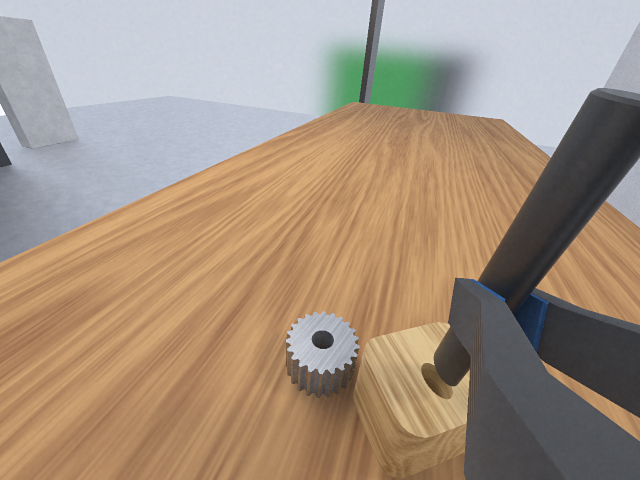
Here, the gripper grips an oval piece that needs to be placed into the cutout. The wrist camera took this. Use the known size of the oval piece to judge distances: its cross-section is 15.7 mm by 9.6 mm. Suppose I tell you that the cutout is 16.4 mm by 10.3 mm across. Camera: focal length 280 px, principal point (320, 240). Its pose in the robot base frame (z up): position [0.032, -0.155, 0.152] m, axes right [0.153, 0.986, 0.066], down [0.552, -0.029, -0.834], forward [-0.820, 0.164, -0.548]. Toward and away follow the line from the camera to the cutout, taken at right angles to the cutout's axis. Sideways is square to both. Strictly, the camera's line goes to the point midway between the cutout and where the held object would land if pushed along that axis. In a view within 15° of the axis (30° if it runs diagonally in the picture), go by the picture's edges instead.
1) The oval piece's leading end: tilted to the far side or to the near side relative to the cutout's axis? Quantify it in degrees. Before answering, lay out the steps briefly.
Leading end at (445, 367)
50 mm back along its center line: (504, 282)
If it were straight, that would be at (497, 271)
The difference has a component of 6.3 px to the near side
At about 1.74 px/mm, that's 6.3 / 1.74 = 3.6 mm
Its tail end leans asin(3.6 / 50) = 4° that way, so its leading end points to the far side
Answer: far side, 4 degrees
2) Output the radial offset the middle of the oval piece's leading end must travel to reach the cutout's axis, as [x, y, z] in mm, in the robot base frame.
[-1.0, -0.2, 0.0]
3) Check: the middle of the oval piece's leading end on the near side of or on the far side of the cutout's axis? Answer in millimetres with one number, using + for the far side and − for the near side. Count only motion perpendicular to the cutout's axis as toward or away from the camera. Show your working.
Leading end at (445, 367), cutout at (436, 380)
Gap along the axis ≈ 10.8 mm
Pushed straight in, it lands at (437, 382)
Its miss has a component of 1.0 px to the near side
Scale that way ≈ 1.9 px/mm
Offset = 1.0 / 1.9 = 0.5 mm
Answer: -0.5
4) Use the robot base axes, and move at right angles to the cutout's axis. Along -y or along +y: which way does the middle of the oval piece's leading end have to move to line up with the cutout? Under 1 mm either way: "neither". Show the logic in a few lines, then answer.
Move right ≈ -0.9 mm, along [0.76, 0.65, 0.00]
Move to the far side ≈ 0.5 mm, along [-0.65, 0.76, 0.00]
y: -0.9 × 0.65 + 0.5 × 0.76 = -0.2 mm
Answer: neither
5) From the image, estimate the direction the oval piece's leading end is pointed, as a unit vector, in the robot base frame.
[-0.09, 0.02, -1.00]
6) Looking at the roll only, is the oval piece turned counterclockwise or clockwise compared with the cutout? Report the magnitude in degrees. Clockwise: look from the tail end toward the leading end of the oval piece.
clockwise, 21 degrees
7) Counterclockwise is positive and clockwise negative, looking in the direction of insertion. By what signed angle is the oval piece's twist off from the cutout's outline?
-21°
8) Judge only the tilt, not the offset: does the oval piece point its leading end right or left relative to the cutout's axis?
left
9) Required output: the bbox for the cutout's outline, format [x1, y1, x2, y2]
[421, 362, 452, 399]
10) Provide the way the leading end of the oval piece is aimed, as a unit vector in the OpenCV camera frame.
[-0.06, 0.78, 0.62]
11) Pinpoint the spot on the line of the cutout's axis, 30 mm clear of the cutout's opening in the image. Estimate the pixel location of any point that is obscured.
(460, 334)
